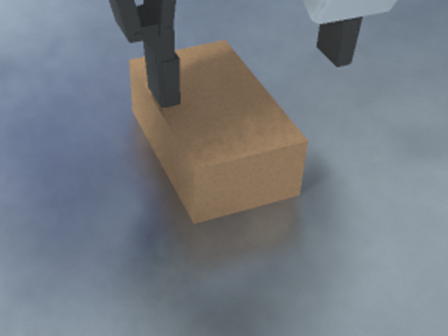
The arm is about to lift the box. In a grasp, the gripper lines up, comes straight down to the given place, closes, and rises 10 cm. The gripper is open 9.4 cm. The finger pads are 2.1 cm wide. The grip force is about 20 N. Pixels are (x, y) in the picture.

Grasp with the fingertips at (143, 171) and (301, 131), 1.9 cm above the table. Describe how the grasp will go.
It's held firmly, and lifts cleanly.
